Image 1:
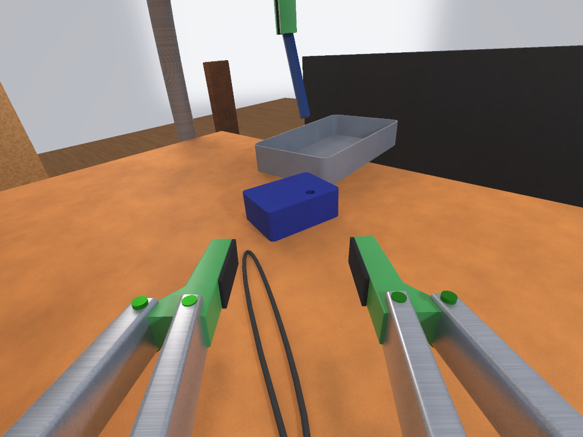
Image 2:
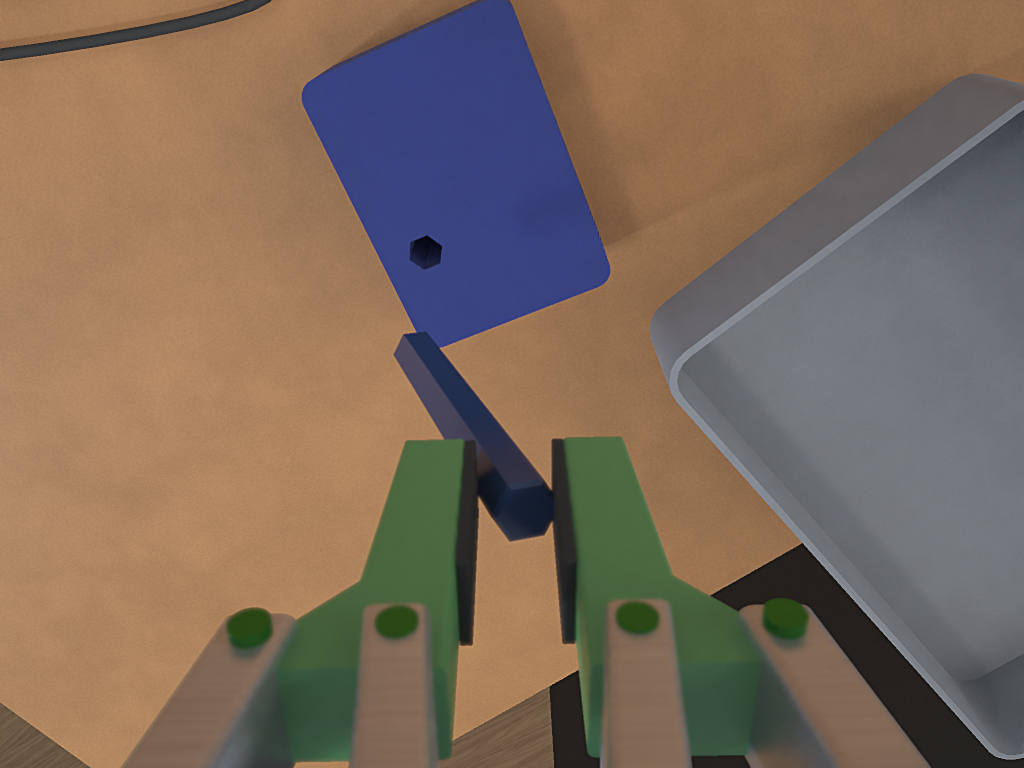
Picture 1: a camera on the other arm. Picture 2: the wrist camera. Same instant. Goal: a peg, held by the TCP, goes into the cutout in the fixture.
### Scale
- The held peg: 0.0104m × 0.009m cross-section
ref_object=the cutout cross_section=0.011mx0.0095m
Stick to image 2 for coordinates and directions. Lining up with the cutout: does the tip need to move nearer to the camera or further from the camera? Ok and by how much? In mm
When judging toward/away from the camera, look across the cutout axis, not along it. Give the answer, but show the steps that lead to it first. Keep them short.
Image 2: tip at [415, 351], cutout at [425, 252]
Image 1: tip at [305, 117], cutout at [310, 191]
Let g be the gap along the axis, d the offset away from image 2's camera, and s the offset to the right in image 2
s ≈ 3.5 mm
In image 2 it looks 21.7 mm out along the axis: 0.32 g + 0.95 d - 0.02 s = 21.7
In image 1 it looks 69.8 mm out along the axis: 0.9 g - 0.03 d + 0.43 s = 69.8
Solving: g = 75.8 mm, d = -2.6 mm
So: further, 2.6 mm

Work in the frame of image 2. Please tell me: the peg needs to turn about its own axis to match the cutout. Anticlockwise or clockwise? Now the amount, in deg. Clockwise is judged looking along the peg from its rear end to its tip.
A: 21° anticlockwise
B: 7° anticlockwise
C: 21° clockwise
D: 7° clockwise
A

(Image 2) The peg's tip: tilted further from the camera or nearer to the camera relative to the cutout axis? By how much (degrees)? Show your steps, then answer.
Tip at [415, 351]
50 mm back along its center line: [470, 430]
If it were straight, that would be at [389, 468]
The difference has a component of 48.3 px nearer to the camera
At about 4.99 px/mm, that's 48.3 / 4.99 = 9.7 mm
Its rear end leans asin(9.7 / 50) = 11° that way, so its tip points further from the camera
So: further, 11°

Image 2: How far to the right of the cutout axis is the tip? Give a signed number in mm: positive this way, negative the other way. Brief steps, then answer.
Tip at [415, 351], cutout at [425, 252]
Gap along the axis ≈ 75.5 mm
Pushed straight in, it lands at [438, 249]
Its miss has a component of 11.7 px to the right
Scale that way ≈ 3.33 px/mm
Offset = 11.7 / 3.33 = 3.5 mm
So: 3.5

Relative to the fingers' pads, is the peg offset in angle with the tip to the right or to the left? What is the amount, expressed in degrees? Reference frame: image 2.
left, 17°

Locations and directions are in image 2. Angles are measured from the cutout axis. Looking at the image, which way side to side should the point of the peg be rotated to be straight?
Right
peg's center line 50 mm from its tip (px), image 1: [293, 60]
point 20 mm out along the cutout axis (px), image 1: [309, 174]
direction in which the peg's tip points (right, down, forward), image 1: [0.23, 0.94, 0.25]
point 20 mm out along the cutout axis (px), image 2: [419, 274]
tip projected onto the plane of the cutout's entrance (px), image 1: [308, 190]
